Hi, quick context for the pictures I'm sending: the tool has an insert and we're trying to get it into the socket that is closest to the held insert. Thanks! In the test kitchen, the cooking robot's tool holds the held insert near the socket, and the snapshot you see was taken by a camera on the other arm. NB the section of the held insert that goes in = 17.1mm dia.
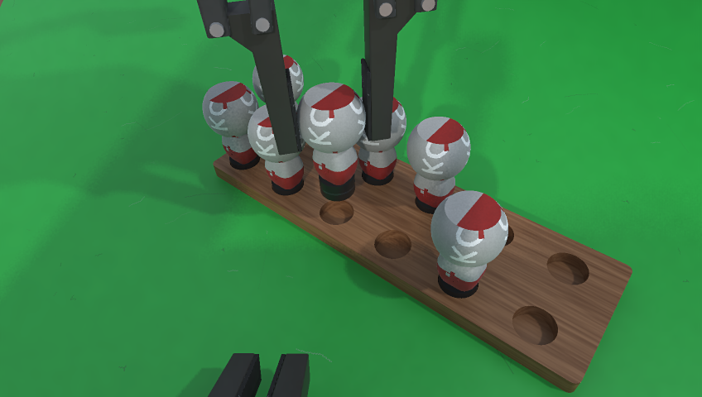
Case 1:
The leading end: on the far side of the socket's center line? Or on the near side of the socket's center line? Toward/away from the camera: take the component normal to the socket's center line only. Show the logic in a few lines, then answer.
Leading end at [337, 189], socket at [336, 212]
Gap along the axis ≈ 17.5 mm
Pushed straight in, it lands at [340, 213]
Its miss has a component of 2.3 px to the near side
Scale that way ≈ 1.41 px/mm
Offset = 2.3 / 1.41 = 1.6 mm
Answer: near side

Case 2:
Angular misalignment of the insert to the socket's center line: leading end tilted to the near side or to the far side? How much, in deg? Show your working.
Leading end at [337, 189]
50 mm back along its center line: [329, 102]
If it were straight, that would be at [329, 102]
The difference has a component of 0.0 px to the far side
At about 1.36 px/mm, that's 0.0 / 1.36 = 0.0 mm
Its back end leans asin(0.0 / 50) = 0° that way
Answer: 0 degrees

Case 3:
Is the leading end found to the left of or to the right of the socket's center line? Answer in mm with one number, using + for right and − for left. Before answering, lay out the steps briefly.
Leading end at [337, 189], socket at [336, 212]
Gap along the axis ≈ 17.5 mm
Pushed straight in, it lands at [340, 213]
Its miss has a component of 3.3 px right
Scale that way ≈ 1.94 px/mm
Offset = 3.3 / 1.94 = 1.7 mm
Answer: 1.7
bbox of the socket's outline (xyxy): [319, 199, 353, 224]
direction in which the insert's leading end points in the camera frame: [0.05, 0.71, 0.71]
